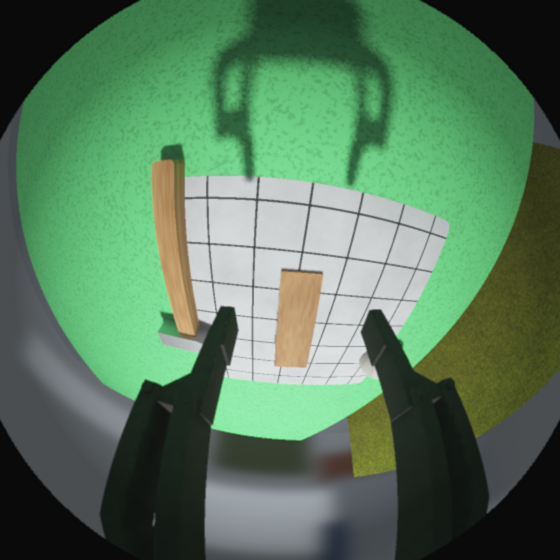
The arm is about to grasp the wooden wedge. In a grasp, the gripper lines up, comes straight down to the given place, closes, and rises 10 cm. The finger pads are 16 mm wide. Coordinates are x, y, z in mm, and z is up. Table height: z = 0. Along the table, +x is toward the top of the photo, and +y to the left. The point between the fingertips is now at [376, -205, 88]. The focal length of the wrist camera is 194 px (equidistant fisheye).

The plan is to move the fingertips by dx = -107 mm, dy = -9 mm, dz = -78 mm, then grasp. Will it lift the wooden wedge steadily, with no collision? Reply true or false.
true
